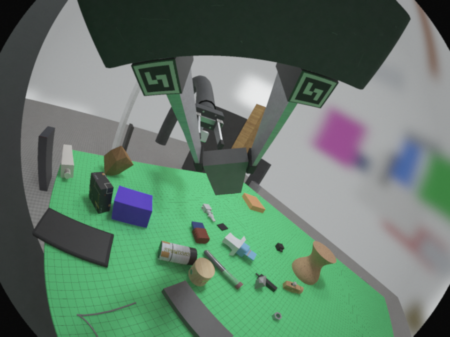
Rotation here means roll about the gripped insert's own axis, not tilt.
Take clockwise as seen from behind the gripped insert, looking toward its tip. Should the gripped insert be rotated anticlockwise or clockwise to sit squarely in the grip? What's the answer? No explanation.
Clockwise
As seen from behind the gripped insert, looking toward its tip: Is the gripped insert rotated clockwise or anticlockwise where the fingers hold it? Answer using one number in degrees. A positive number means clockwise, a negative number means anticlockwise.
-7
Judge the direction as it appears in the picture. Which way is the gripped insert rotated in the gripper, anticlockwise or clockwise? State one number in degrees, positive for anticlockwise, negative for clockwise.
7
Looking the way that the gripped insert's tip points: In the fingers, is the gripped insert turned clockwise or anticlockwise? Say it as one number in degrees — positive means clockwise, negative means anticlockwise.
-7
